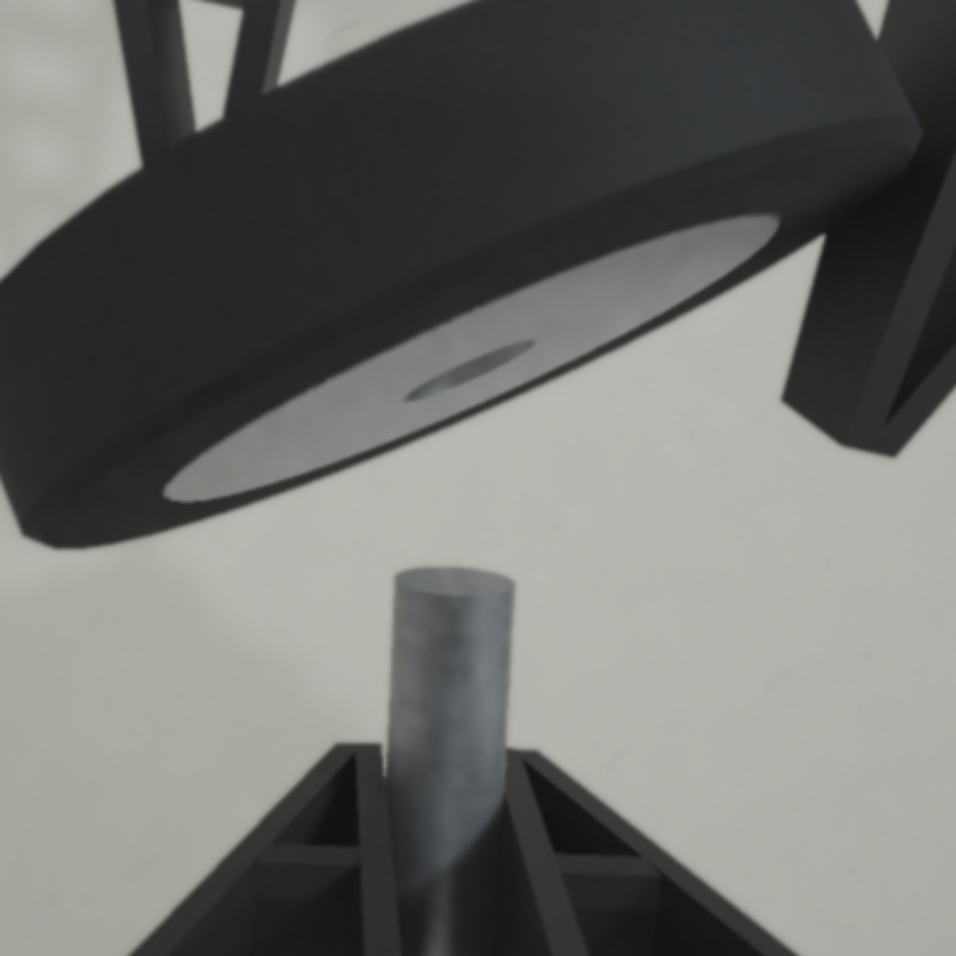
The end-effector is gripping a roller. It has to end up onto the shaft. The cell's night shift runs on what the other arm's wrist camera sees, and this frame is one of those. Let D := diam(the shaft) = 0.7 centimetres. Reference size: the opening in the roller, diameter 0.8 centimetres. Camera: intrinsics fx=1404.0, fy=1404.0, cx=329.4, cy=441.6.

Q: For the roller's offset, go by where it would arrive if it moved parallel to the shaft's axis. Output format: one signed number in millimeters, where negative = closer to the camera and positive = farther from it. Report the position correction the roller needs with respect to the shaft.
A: 3.0
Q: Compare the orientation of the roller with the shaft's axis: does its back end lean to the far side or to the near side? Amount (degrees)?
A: far side, 13°
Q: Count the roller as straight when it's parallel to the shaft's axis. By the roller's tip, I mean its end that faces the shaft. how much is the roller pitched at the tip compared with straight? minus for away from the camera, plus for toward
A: +13°
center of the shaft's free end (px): (454, 580)
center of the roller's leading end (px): (469, 371)
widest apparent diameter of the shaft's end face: 122 px
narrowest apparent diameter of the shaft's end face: 29 px
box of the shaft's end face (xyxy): [394, 566, 515, 595]
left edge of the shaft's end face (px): (394, 576)
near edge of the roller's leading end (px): (408, 303)
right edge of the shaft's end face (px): (515, 584)
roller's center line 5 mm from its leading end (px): (432, 289)
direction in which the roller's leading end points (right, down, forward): [0.39, 0.91, -0.12]
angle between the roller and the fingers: 42°
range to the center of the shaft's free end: 8.2 cm
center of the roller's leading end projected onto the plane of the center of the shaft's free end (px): (457, 593)
